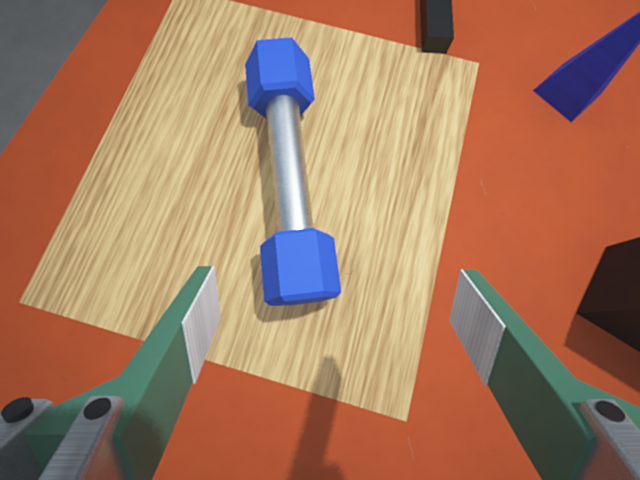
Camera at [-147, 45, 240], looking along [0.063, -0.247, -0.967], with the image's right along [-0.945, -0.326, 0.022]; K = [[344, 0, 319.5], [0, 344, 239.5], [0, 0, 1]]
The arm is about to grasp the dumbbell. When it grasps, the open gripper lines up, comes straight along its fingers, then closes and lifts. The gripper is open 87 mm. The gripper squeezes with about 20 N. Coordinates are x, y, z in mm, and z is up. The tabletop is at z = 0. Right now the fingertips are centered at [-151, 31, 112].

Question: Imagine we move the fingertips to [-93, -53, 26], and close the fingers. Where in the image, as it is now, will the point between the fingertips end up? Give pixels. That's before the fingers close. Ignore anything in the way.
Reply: [284, 162]

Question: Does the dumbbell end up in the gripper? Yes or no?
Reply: Yes
